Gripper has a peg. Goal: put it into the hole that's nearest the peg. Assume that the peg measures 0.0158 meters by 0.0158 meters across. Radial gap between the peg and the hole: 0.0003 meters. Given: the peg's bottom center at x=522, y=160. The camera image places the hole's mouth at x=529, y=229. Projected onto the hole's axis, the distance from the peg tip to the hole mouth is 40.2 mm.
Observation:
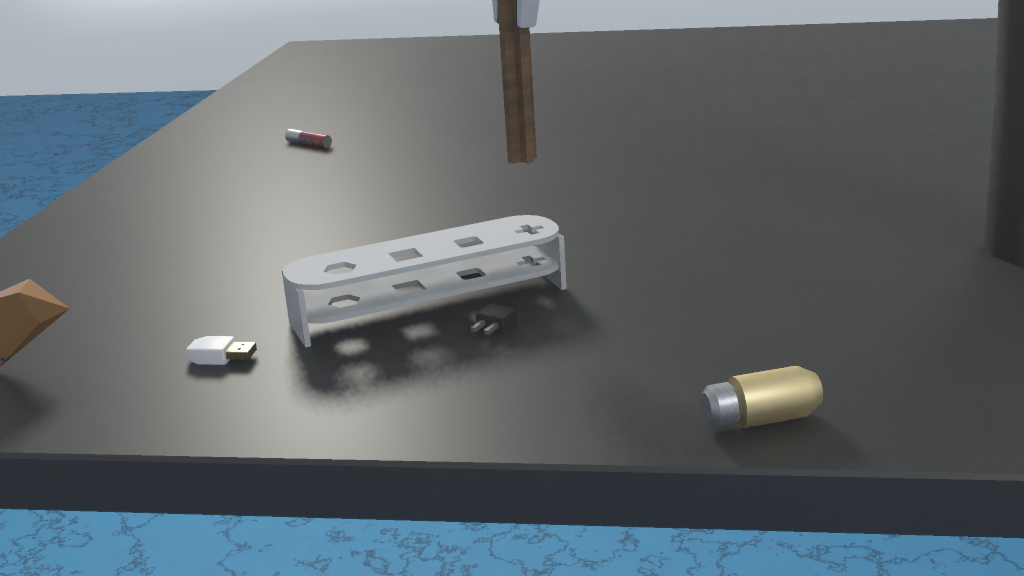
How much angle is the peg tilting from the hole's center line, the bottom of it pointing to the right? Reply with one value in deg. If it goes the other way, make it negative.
0
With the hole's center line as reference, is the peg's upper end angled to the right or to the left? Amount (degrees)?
0 degrees
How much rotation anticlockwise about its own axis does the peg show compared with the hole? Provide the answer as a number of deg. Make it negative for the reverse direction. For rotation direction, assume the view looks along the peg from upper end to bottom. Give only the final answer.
11
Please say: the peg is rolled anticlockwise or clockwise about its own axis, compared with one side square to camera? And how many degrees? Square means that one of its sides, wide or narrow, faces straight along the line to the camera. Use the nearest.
34 degrees anticlockwise
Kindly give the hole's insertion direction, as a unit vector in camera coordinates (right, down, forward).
[0.06, 0.92, 0.38]
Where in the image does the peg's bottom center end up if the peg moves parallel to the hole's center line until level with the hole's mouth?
x=526, y=230
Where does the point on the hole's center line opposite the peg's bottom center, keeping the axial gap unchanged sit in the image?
x=525, y=159
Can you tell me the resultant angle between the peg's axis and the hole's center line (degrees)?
0
